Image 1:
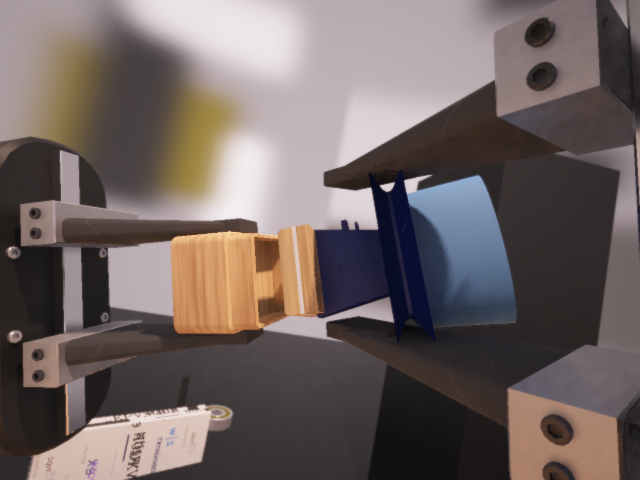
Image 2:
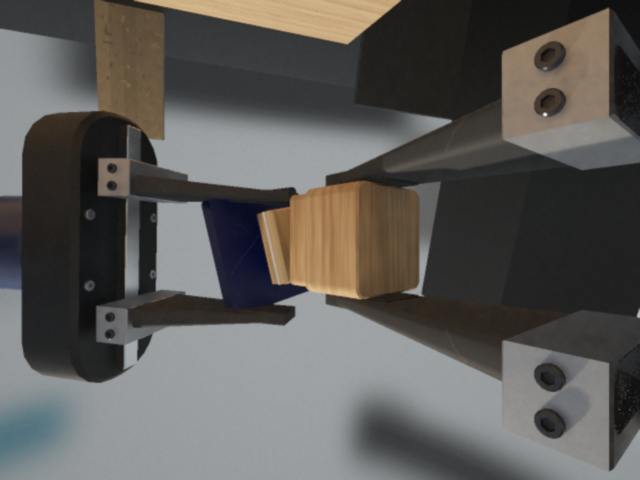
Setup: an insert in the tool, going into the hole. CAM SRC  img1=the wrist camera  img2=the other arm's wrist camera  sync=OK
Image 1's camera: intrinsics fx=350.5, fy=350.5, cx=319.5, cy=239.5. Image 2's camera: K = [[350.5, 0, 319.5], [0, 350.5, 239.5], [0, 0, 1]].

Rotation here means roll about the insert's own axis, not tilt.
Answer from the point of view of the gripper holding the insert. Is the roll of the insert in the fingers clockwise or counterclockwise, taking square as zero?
Clockwise
